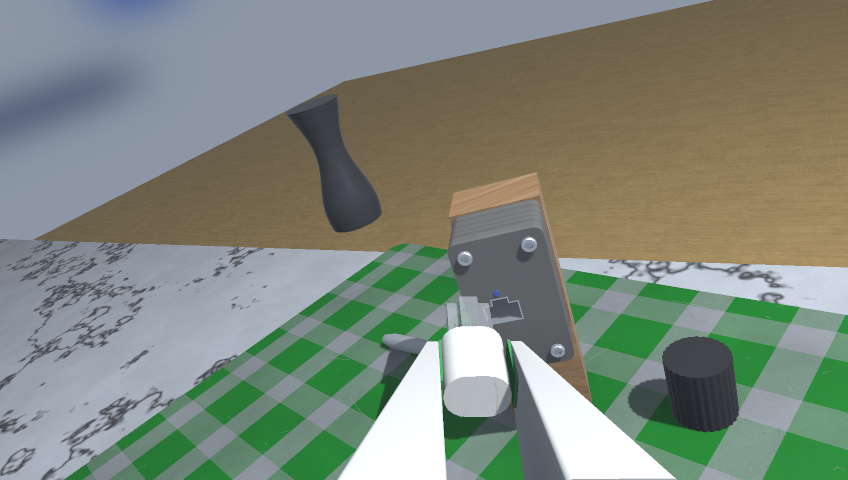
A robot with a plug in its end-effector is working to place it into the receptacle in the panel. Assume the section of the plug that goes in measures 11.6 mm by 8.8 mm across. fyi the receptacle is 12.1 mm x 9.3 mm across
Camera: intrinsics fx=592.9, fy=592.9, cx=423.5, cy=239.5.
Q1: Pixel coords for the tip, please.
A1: (467, 312)

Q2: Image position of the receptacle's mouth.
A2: (503, 312)

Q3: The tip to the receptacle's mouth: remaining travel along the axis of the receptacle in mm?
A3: 37.2 mm

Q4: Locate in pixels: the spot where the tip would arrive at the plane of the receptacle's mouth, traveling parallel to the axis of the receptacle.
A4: (473, 250)

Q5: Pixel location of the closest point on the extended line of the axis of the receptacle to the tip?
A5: (502, 383)

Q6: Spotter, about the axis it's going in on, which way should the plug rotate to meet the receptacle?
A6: Counterclockwise

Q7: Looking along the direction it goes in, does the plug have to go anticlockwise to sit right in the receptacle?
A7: Yes

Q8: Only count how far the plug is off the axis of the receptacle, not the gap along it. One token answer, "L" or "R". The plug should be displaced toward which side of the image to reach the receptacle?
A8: R

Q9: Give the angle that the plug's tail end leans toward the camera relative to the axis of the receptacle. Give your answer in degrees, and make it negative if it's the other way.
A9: +1

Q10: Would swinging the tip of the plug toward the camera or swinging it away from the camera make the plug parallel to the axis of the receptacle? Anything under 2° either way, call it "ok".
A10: ok

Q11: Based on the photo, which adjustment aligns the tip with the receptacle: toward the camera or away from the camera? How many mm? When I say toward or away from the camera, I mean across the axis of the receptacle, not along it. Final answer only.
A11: 24.2 mm away
